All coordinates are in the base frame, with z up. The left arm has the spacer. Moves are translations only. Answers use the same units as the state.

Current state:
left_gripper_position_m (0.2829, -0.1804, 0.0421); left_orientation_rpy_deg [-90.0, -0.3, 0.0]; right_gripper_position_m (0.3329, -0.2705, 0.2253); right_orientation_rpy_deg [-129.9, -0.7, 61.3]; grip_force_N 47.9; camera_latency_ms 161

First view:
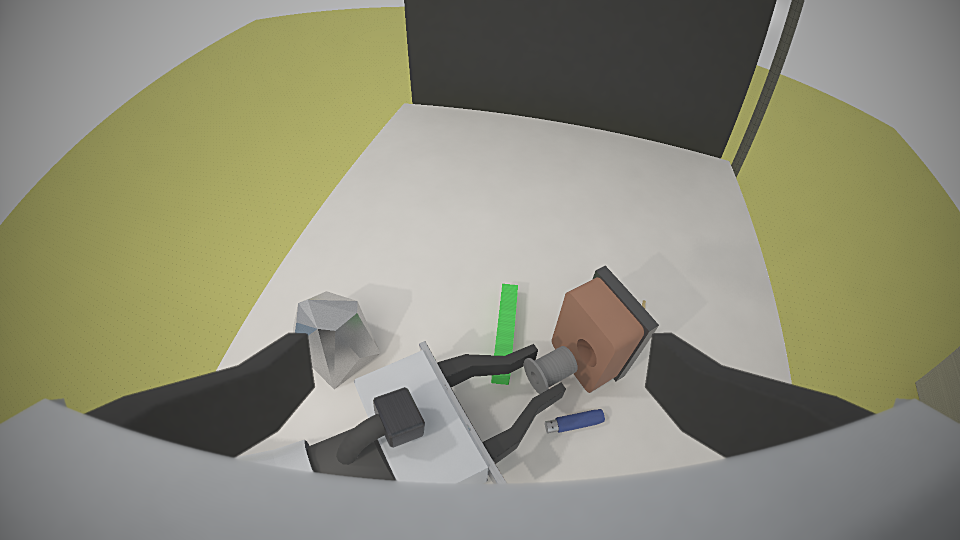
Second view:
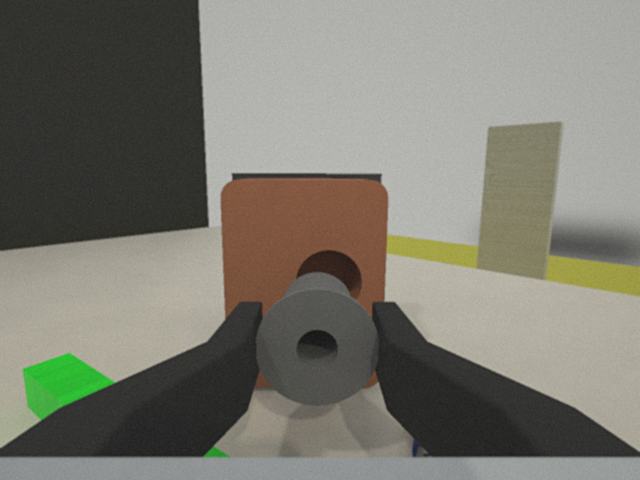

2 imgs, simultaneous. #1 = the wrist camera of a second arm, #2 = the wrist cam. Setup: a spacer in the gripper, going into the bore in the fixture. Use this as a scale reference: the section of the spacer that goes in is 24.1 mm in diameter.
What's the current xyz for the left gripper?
(0.2829, -0.1804, 0.0421)
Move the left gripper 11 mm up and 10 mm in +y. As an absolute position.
(0.2829, -0.1704, 0.0531)
